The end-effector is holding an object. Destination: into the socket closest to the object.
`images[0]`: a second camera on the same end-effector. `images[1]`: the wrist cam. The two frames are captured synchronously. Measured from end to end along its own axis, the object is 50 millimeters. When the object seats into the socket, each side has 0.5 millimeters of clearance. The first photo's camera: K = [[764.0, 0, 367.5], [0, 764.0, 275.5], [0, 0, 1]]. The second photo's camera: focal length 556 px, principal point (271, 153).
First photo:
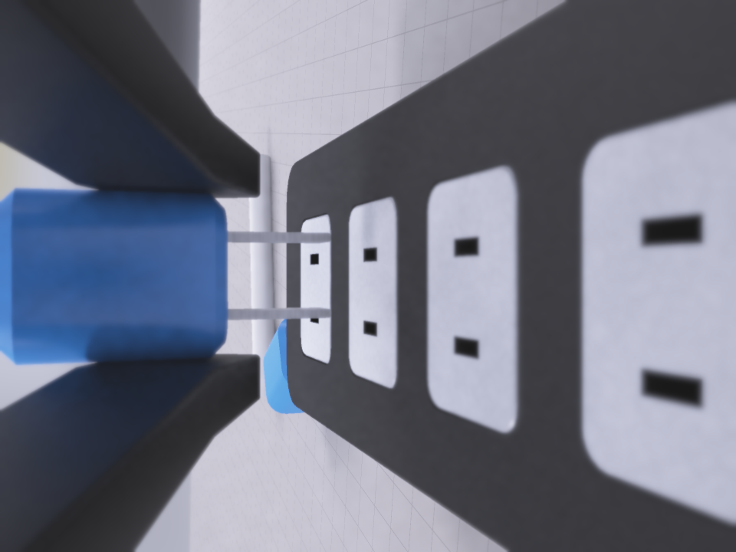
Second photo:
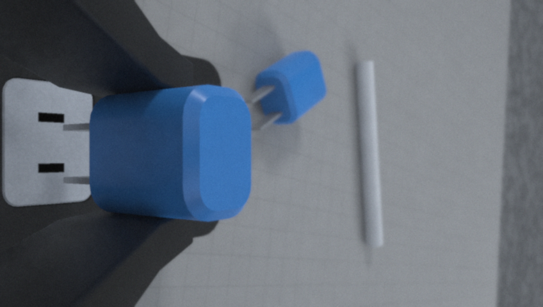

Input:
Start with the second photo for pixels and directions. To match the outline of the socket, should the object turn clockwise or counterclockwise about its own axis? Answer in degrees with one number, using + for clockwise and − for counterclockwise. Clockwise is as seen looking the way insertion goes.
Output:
0
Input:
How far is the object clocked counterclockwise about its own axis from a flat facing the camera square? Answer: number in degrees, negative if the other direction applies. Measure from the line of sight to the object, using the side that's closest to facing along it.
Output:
0
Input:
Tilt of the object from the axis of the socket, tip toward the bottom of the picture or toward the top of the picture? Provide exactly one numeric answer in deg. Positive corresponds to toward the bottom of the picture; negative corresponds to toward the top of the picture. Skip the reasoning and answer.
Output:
0
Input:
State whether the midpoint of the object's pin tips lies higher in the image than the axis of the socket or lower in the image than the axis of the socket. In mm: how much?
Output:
2.8 mm lower
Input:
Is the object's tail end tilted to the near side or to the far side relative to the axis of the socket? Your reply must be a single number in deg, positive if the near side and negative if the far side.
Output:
0
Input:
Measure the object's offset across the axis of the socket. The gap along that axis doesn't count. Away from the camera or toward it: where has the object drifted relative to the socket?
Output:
Away from it
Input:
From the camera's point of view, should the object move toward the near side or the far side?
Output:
Toward the near side.
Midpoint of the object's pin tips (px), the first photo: (326, 275)
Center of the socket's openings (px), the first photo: (370, 291)
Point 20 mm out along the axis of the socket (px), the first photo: (254, 292)
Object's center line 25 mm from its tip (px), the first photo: (176, 275)
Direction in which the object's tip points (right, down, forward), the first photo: [0.95, 0.00, 0.33]
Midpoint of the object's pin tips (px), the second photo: (73, 153)
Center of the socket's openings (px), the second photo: (51, 142)
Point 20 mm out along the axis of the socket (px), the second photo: (100, 141)
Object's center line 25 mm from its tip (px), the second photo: (140, 153)
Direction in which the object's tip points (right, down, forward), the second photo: [-0.80, 0.00, 0.60]
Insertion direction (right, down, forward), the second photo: [-0.80, 0.00, 0.60]
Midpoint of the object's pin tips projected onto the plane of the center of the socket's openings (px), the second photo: (56, 153)
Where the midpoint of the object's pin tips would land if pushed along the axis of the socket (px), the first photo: (367, 275)
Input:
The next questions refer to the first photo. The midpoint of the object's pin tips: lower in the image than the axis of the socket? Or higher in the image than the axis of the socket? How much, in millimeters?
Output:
2.8 mm higher
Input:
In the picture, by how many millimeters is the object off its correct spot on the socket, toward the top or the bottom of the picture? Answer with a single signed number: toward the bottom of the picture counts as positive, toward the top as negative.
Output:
-2.8 mm
